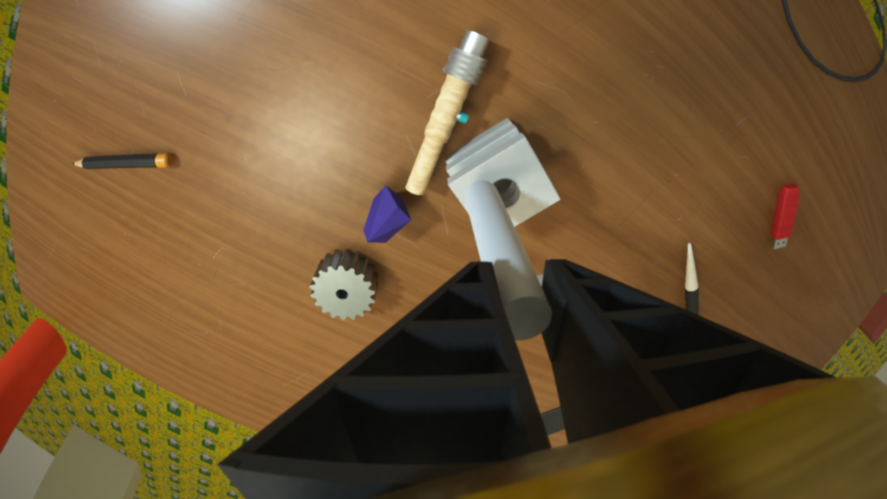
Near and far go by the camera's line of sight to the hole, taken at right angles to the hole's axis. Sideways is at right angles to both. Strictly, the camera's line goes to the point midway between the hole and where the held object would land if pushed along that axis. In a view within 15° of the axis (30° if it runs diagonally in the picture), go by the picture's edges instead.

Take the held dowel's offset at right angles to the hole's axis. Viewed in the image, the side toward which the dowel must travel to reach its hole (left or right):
Right
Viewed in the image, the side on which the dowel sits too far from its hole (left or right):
Left
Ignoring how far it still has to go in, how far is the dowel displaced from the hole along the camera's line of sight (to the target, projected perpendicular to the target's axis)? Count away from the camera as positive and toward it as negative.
-7.0 mm
